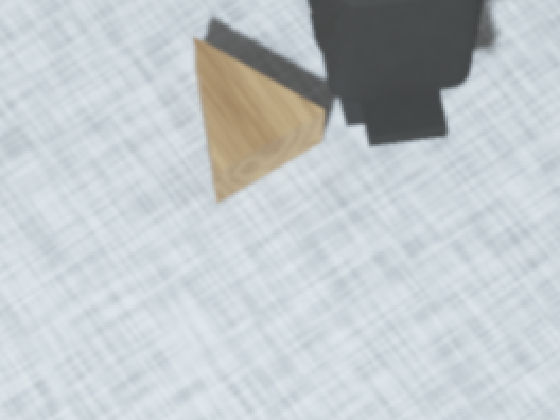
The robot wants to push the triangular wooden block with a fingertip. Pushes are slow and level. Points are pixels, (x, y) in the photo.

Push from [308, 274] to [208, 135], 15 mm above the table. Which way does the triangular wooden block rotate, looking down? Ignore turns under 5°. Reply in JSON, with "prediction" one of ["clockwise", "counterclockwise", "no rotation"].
{"prediction": "clockwise"}
